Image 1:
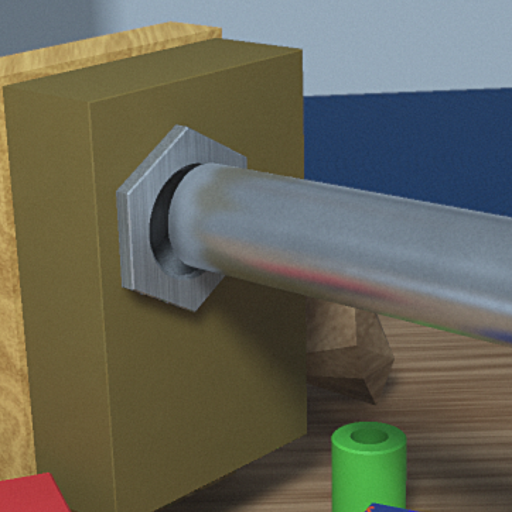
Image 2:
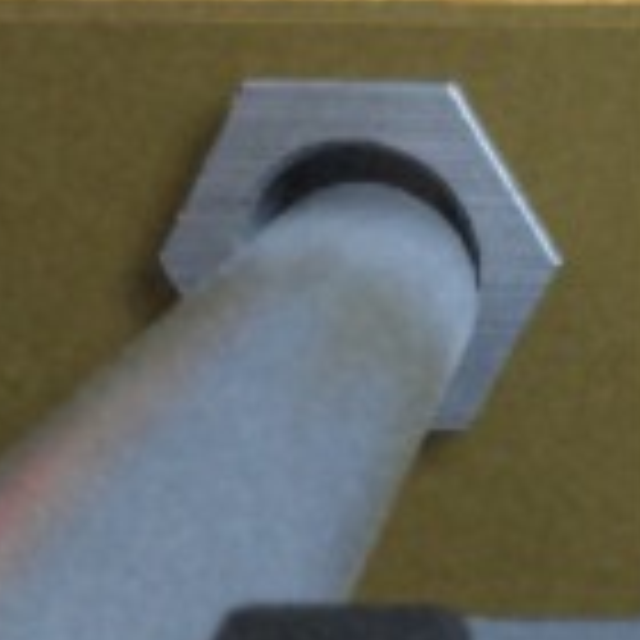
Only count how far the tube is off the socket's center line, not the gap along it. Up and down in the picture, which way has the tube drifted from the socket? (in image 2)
Down

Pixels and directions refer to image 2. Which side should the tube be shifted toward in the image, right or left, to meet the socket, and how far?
Left, 1.2 mm

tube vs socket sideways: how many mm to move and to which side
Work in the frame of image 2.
1.2 mm, left
